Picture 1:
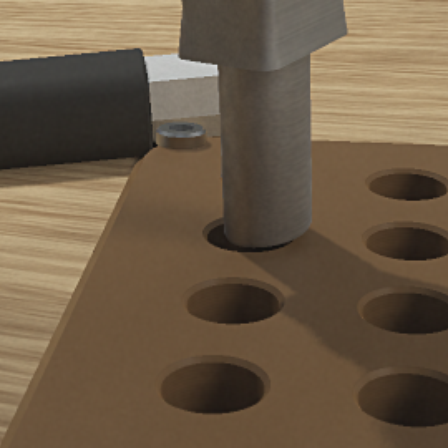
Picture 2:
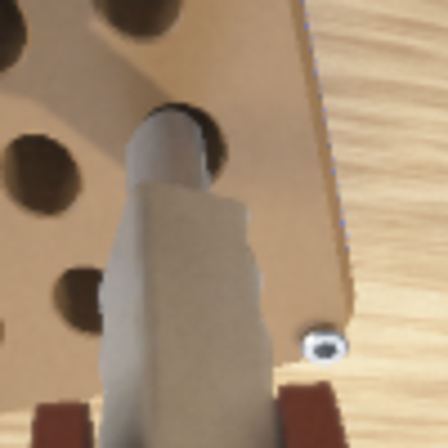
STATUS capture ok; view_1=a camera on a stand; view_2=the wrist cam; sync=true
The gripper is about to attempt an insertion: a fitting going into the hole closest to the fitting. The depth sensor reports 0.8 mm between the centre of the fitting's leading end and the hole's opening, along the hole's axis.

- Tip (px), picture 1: [268, 229]
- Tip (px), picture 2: [164, 151]
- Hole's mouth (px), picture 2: [183, 148]
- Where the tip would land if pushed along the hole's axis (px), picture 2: [164, 147]
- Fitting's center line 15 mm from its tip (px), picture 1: [265, 104]
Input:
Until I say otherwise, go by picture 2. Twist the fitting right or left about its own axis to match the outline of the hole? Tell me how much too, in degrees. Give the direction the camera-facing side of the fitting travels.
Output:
Left, 29.1 degrees
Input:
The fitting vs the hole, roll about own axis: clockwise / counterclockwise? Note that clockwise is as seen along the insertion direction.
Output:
Clockwise
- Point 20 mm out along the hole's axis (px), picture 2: [185, 253]
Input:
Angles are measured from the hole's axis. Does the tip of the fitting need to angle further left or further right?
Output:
Further right
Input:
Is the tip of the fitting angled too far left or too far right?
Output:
Too far left
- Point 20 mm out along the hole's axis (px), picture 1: [255, 62]
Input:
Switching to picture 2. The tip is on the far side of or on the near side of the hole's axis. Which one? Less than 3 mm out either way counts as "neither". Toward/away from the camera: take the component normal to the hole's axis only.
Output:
neither
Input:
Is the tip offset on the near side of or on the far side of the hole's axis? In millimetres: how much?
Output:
Near side, 0.2 mm
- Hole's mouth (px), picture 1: [249, 232]
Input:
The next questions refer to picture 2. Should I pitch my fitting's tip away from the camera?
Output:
No.
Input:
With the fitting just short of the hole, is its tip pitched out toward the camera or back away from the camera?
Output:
Back away from the camera
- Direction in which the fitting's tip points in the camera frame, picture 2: [-0.05, -0.69, 0.73]
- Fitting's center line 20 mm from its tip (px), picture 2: [171, 245]
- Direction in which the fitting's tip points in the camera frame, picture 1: [0.07, 0.89, 0.46]
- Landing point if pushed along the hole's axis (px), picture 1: [268, 235]
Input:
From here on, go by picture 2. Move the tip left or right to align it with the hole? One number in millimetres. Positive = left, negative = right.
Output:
-2.3
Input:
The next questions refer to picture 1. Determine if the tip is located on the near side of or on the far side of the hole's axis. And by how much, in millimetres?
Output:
Near side, 0.9 mm
